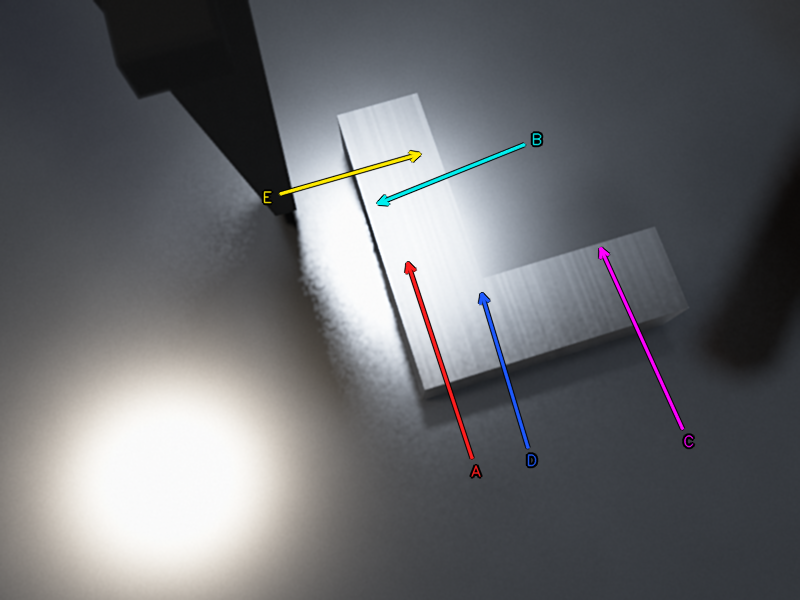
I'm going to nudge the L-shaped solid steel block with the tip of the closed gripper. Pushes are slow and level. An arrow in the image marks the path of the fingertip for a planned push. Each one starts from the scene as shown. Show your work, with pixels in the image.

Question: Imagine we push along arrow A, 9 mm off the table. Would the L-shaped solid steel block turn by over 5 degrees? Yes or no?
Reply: Center of mass: (478, 267)
Path: (471, 457) to (408, 263)
Looking along the push, its line passes 16 mm left of the center of mass.
Pushing on the left turns it clockwise.
Answer: Yes

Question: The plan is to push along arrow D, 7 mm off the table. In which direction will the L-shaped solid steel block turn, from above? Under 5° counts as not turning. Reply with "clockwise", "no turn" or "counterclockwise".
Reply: Center of mass: (478, 267)
Path: (527, 447) to (482, 294)
Looking along the push, its line passes 1 mm left of the center of mass.
That leaves almost no lever to turn it.
Answer: no turn
